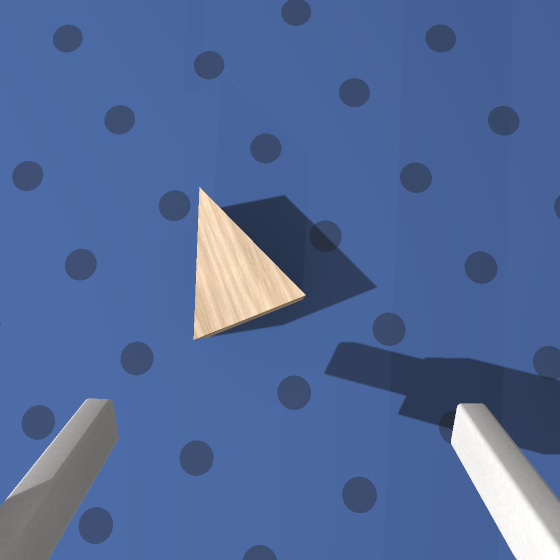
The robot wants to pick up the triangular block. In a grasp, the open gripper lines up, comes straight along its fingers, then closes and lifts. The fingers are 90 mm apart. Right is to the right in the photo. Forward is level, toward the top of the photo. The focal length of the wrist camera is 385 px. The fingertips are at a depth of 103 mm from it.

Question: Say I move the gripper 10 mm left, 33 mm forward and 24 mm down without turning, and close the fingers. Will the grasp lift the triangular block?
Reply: No
